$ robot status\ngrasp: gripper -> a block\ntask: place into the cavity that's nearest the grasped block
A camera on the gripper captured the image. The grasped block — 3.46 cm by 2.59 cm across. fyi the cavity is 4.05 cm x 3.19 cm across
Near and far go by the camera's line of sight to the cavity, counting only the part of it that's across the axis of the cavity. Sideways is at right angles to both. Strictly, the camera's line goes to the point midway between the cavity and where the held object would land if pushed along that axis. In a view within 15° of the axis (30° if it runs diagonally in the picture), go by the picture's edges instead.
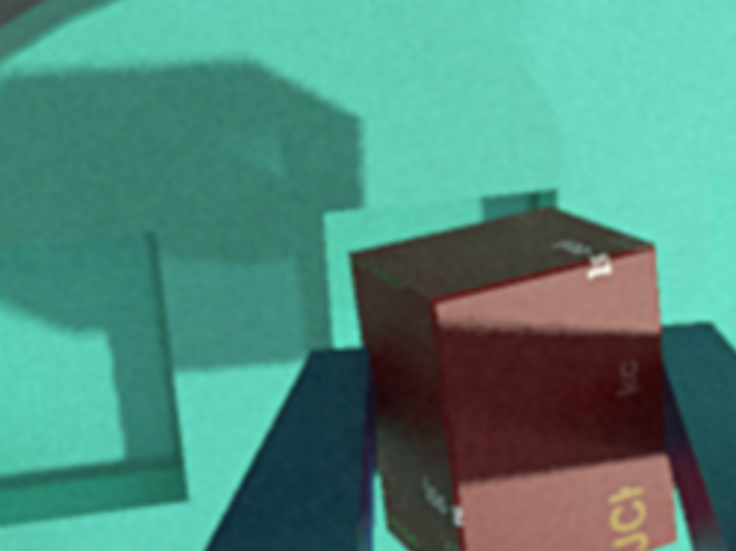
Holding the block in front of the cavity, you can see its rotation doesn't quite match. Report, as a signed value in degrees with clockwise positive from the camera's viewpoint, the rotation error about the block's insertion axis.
-2.3 degrees
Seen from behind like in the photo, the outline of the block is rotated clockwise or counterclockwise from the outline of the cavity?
counterclockwise
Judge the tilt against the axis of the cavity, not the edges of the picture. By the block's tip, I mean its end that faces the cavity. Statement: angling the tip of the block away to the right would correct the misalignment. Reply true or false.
true
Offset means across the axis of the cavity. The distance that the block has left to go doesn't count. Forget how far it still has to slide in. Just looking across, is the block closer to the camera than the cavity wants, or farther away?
closer
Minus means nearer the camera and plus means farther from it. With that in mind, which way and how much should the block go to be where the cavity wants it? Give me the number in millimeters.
+9.1 mm
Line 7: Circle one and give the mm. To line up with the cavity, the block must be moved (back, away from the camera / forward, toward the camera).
Back, away from the camera, 9.1 mm
